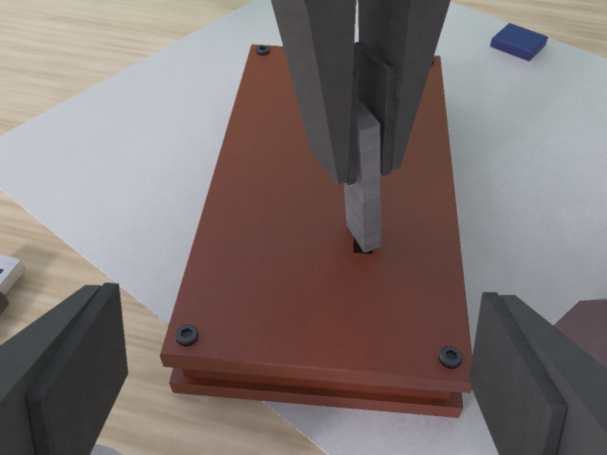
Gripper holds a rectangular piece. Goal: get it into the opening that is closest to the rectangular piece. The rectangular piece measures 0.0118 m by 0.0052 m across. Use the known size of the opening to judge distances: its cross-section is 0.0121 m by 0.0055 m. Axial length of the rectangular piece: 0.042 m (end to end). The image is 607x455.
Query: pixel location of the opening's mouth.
x=363, y=237

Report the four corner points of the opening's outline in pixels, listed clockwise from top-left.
x=354, y=220, x=373, y=221, x=372, y=254, x=352, y=252

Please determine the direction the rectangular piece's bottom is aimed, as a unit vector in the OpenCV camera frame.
[0.09, 0.67, 0.73]

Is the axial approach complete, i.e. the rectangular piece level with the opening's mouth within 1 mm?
yes

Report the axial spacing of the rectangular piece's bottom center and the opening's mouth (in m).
0.0007

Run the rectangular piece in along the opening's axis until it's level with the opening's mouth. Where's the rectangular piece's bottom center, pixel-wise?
x=363, y=236

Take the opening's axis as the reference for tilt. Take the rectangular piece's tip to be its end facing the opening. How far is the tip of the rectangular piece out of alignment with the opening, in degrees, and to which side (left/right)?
6 degrees, right

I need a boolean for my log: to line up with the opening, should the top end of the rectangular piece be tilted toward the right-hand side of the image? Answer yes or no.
yes

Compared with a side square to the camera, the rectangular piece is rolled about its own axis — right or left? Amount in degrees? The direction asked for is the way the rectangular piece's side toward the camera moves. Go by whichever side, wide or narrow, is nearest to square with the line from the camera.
24° right

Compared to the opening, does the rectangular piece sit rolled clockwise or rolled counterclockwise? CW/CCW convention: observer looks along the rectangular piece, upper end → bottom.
counterclockwise
